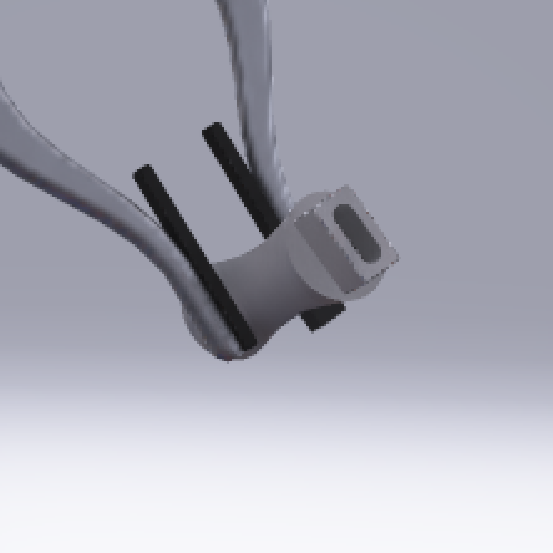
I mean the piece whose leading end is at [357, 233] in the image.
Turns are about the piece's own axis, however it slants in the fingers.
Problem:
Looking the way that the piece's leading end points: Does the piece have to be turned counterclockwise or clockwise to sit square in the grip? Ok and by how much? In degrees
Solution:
4 degrees counterclockwise
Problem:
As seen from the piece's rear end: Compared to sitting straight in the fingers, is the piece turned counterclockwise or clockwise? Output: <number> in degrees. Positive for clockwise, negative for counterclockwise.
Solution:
4
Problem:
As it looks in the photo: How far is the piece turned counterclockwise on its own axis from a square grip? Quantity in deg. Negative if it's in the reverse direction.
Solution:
4
